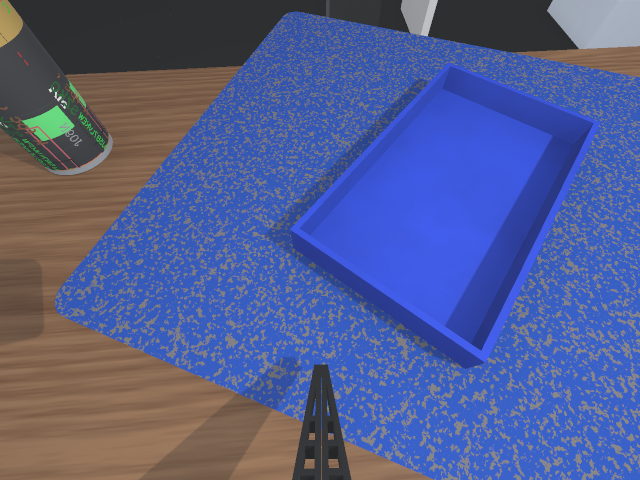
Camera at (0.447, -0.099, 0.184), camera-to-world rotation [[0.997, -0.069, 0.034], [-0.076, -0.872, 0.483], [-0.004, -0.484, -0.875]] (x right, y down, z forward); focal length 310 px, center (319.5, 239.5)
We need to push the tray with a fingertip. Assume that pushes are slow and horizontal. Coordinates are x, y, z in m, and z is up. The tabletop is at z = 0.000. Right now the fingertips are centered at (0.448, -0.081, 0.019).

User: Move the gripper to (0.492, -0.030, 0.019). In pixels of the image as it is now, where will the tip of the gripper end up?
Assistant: (390, 269)

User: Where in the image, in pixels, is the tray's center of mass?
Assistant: (452, 186)

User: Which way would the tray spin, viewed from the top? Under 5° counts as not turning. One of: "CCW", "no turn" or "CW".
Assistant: no turn
